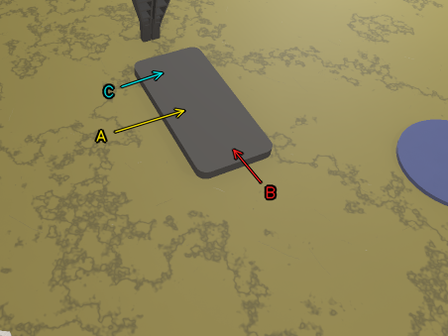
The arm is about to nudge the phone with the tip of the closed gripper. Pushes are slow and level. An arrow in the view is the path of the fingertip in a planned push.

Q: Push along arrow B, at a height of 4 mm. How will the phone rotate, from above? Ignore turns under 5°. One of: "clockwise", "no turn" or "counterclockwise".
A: no turn
